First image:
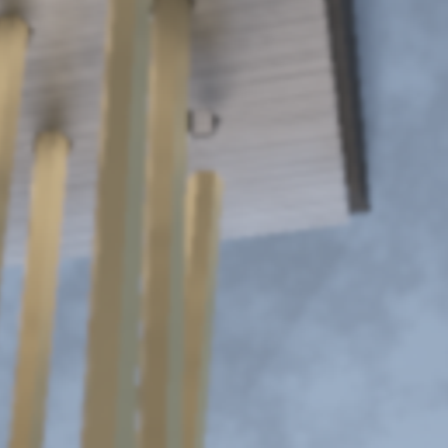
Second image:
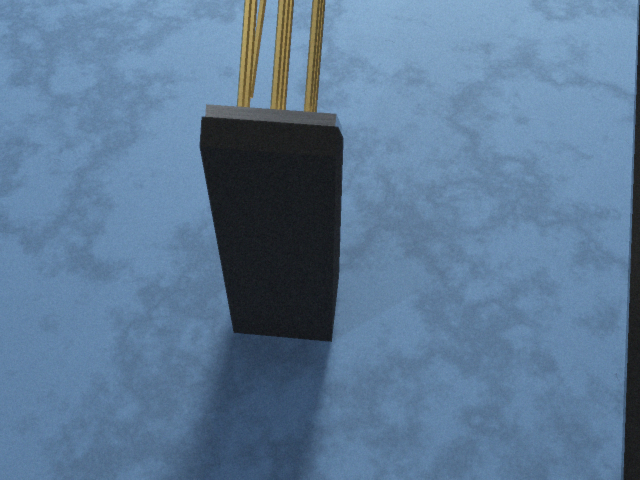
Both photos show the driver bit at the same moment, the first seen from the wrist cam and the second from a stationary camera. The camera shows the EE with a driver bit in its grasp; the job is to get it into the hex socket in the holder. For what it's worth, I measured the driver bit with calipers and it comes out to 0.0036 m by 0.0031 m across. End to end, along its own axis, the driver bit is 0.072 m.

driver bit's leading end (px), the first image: [206, 179]
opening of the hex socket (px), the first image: [198, 124]
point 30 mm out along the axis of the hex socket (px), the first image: [195, 359]
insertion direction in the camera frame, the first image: [0.05, -0.87, 0.49]
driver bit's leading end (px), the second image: [249, 97]
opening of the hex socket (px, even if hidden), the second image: [250, 116]
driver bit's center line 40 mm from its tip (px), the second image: [260, 18]
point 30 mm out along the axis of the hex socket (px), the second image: [255, 56]
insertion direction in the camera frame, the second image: [-0.08, 1.00, 0.06]
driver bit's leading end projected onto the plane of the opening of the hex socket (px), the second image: [248, 116]
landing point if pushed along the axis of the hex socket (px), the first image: [206, 113]
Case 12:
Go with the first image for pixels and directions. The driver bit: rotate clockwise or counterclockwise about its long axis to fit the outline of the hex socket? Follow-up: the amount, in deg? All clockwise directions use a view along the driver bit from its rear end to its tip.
Unclear from this view: somewhere between 1 degree clockwise and 31 degrees counterclockwise. I'd look again from closer, or from another side.
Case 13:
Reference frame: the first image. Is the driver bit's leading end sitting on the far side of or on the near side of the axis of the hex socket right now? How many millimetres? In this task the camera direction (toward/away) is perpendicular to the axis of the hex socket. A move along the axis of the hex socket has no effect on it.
near side, 1.5 mm
